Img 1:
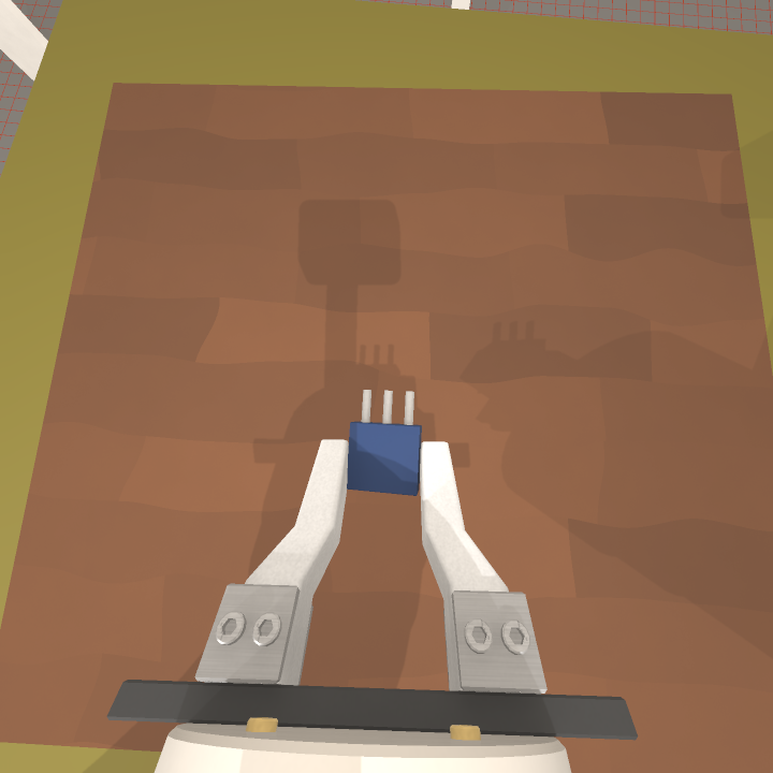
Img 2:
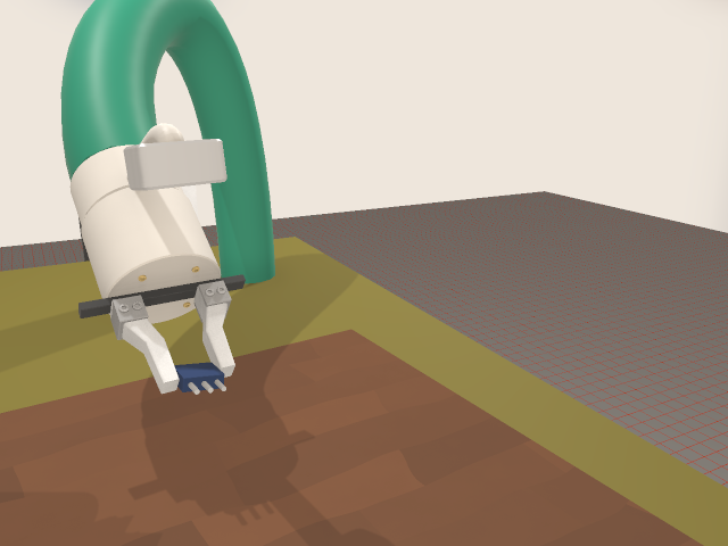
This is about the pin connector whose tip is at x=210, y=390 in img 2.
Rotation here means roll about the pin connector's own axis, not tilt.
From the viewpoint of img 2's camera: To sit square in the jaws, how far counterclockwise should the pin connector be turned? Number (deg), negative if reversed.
8.6
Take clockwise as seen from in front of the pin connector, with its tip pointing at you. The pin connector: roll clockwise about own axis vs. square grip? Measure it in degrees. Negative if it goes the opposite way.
8.6
